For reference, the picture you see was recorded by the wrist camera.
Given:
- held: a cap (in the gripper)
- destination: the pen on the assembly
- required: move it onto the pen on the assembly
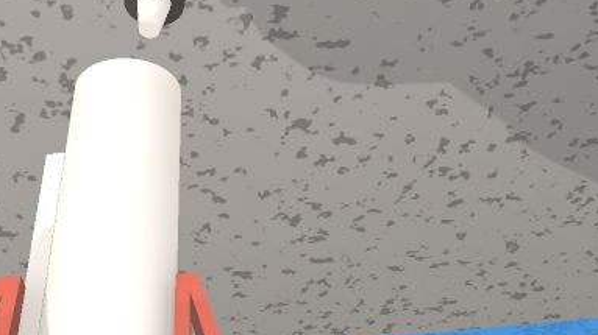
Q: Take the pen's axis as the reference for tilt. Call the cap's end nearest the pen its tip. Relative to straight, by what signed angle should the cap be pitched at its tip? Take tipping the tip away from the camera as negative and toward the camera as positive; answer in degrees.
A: -6.0°
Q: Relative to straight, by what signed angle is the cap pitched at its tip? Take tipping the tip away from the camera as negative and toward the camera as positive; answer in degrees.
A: +6.0°
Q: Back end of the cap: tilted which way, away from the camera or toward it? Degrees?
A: Away from the camera, 6.0°
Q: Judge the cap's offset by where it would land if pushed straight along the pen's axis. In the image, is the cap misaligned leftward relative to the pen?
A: Yes
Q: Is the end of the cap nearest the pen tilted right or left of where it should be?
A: left
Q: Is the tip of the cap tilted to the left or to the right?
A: The tip is tilted to the left.
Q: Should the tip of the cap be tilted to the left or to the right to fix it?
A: The tip should be tilted to the right.
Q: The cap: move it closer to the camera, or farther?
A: Closer
